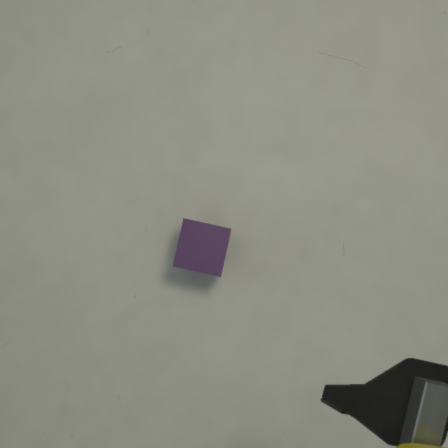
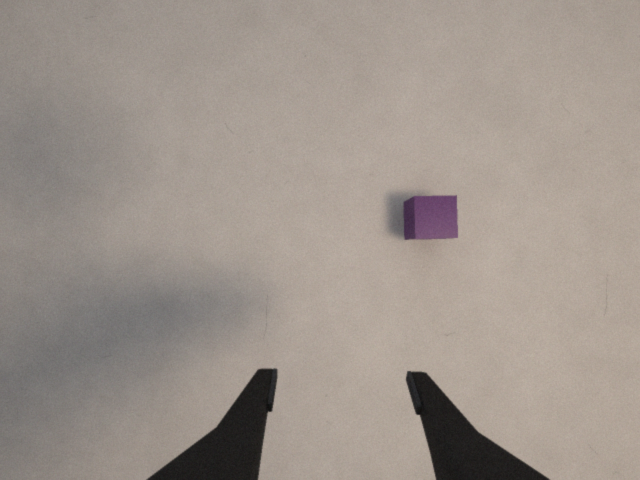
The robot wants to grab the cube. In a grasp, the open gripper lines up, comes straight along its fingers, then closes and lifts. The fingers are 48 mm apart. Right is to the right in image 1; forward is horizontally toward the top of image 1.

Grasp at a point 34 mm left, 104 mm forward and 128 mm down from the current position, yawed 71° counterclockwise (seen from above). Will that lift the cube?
No
